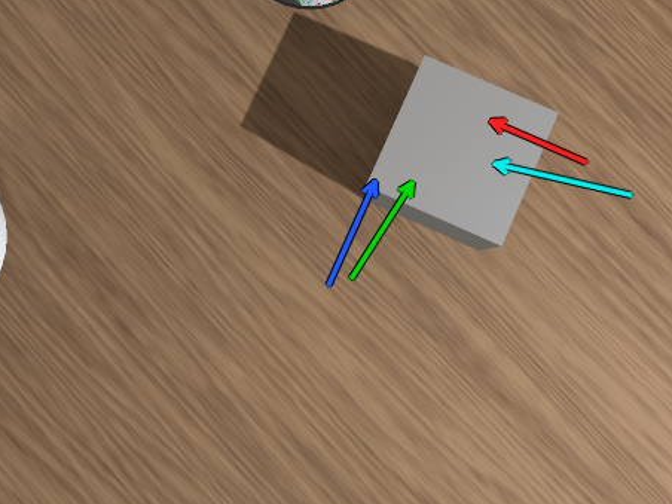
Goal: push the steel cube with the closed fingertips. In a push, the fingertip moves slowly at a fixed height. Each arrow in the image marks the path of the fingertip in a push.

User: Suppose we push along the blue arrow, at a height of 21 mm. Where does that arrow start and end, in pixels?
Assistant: From [329, 284] to [374, 182]

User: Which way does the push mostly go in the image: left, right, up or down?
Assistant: up

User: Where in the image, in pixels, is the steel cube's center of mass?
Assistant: [454, 161]

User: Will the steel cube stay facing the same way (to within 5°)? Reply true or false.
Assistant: false
